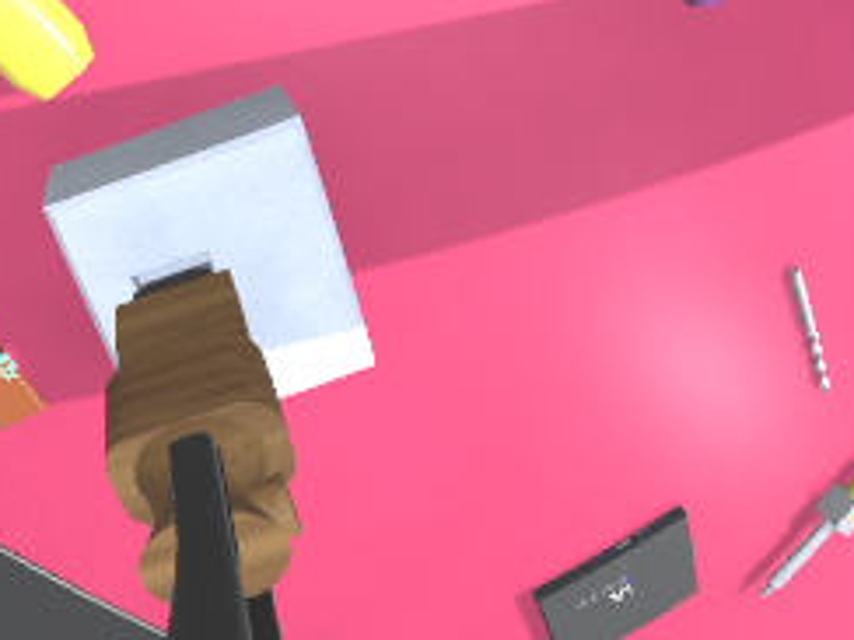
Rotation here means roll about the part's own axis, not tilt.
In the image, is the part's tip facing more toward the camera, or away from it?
away
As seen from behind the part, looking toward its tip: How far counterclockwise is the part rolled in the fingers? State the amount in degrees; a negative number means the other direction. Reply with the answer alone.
0
